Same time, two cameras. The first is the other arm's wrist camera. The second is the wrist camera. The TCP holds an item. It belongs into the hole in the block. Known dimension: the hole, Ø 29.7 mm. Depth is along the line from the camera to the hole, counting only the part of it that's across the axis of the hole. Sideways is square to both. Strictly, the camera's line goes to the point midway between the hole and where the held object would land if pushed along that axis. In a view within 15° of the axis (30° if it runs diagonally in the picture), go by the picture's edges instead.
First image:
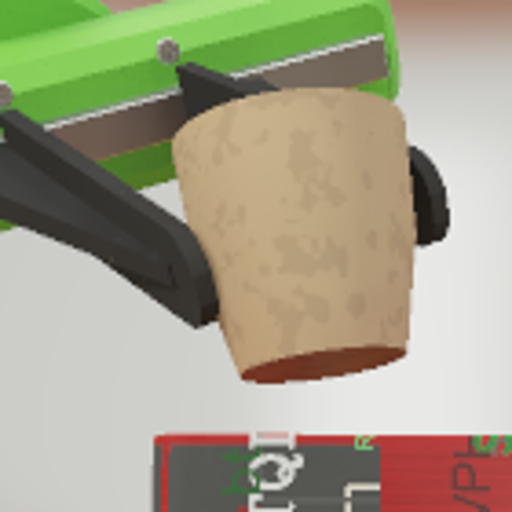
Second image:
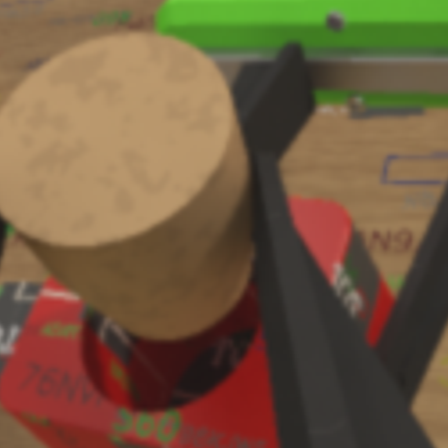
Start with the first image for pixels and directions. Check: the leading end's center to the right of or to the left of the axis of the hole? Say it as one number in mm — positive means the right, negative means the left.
-5.2

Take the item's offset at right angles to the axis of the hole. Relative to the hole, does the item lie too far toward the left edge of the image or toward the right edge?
It lies too far toward the left edge.

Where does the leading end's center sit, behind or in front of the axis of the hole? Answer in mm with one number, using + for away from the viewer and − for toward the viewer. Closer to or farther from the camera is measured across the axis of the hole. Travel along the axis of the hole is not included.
-1.9

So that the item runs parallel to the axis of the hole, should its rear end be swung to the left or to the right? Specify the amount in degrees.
9° right

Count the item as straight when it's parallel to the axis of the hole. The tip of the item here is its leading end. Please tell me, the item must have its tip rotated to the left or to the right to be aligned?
To the left.
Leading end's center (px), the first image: [323, 365]
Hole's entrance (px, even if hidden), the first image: [362, 451]
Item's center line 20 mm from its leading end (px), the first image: [301, 217]
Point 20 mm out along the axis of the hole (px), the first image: [364, 301]
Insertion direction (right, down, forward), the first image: [-0.01, 1.00, -0.10]
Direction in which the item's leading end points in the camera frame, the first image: [0.15, 0.98, -0.09]
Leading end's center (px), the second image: [174, 265]
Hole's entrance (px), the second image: [170, 314]
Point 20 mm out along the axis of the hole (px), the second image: [109, 239]
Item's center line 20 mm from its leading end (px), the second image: [132, 183]
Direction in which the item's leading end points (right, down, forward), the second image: [0.26, 0.67, 0.69]
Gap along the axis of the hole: 10.9 mm
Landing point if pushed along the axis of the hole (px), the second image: [204, 305]
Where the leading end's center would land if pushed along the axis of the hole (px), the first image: [322, 449]
